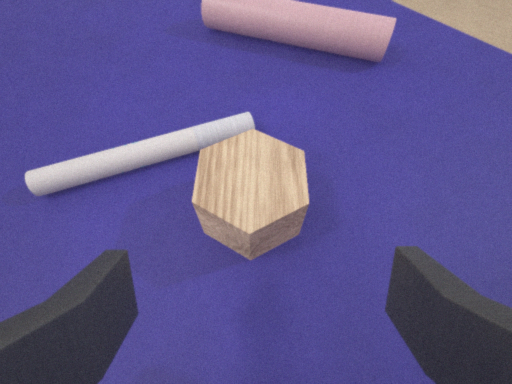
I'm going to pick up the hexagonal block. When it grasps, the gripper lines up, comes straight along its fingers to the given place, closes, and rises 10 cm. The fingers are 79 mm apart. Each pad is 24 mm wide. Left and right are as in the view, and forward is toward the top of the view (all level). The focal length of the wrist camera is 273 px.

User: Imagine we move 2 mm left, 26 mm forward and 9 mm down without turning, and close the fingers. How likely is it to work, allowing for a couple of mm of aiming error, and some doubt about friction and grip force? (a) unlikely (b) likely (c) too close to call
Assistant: a

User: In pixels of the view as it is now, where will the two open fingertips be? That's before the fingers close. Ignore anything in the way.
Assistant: (153, 221) and (357, 218)

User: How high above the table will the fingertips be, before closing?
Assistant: 50 mm
